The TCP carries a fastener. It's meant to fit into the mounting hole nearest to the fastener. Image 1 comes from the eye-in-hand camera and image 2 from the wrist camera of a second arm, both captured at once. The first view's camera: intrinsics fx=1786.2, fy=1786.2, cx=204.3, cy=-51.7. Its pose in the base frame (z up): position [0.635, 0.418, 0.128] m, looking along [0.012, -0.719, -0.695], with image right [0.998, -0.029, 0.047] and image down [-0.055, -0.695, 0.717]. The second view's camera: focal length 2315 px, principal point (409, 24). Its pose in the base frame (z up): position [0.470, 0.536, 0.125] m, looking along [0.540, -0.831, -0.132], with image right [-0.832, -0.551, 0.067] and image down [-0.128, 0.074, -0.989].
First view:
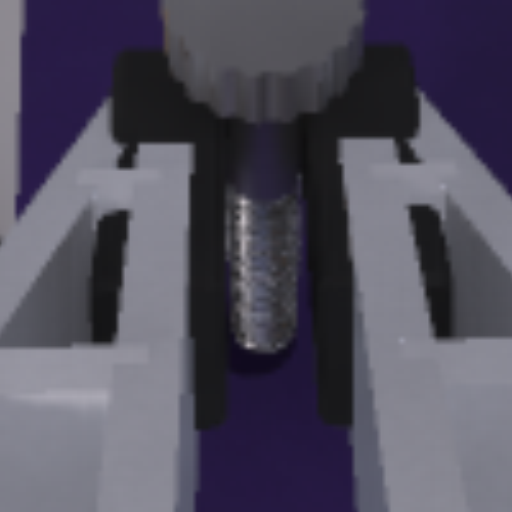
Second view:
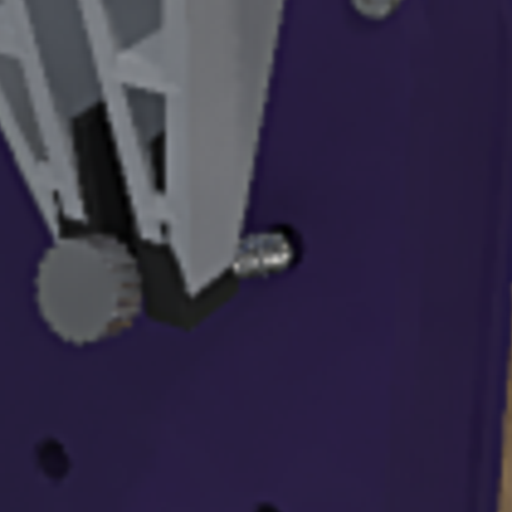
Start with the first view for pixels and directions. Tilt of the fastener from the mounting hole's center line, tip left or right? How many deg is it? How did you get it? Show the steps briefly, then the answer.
Tip at (263, 324)
30 mm back along its center line: (263, 76)
If it were straight, that would be at (261, 61)
The difference has a component of 2.4 px right
At about 16.17 px/mm, that's 2.4 / 16.17 = 0.1 mm
Its back end leans asin(0.1 / 30) = 0° that way
Final answer: 0°
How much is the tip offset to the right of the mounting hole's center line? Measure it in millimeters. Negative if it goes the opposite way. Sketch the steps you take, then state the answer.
Tip at (263, 324), mounting hole at (251, 335)
Gap along the axis ≈ 0.2 mm
Pushed straight in, it lands at (264, 325)
Its miss has a component of 13.0 px right
Scale that way ≈ 13.5 px/mm
Offset = 13.0 / 13.5 = 1.0 mm
Final answer: 1.0
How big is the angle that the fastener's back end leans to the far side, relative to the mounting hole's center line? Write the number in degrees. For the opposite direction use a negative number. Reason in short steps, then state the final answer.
Tip at (263, 324)
30 mm back along its center line: (263, 76)
If it were straight, that would be at (261, 61)
The difference has a component of 14.6 px to the near side
At about 12.38 px/mm, that's 14.6 / 12.38 = 1.2 mm
Its back end leans asin(1.2 / 30) = 2° that way, so its tip points to the far side
Final answer: -2
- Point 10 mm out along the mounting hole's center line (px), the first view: (249, 257)
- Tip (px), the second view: (275, 252)
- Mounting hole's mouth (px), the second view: (282, 247)
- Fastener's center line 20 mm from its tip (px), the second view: (175, 271)
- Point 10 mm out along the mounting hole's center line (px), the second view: (234, 260)
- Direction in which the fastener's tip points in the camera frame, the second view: [0.55, -0.03, 0.83]
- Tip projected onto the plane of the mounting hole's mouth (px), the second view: (276, 251)
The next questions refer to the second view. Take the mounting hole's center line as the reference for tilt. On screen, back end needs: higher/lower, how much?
Lower, 2°
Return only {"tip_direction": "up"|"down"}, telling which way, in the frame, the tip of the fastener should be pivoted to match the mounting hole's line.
{"tip_direction": "up"}
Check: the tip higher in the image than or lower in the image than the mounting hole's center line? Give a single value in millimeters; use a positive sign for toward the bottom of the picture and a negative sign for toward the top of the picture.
0.3
